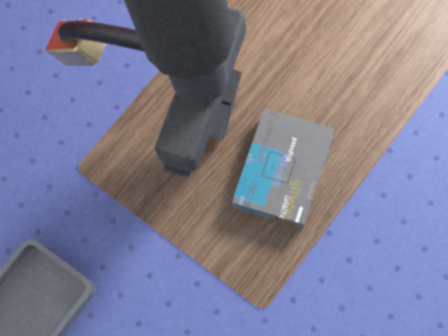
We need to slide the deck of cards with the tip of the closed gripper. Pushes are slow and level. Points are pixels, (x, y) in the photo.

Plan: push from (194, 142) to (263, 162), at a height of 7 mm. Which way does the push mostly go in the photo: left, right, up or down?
right

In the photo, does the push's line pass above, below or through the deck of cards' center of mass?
Through it

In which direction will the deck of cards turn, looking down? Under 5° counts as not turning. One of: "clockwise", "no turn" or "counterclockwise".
no turn
